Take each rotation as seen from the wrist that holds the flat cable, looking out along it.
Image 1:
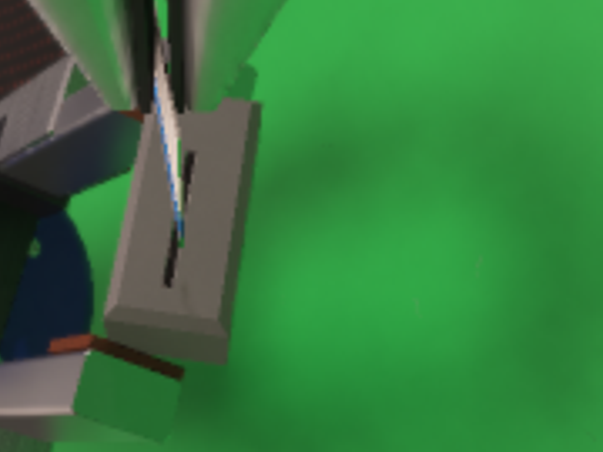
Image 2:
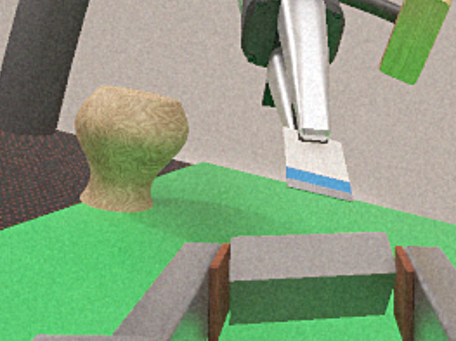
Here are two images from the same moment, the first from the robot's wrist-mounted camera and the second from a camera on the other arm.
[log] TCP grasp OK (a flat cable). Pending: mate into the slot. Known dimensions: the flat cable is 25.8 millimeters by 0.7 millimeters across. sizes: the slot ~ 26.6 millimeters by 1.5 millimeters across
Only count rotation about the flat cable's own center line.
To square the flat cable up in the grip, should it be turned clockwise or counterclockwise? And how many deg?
Clockwise, 11 degrees
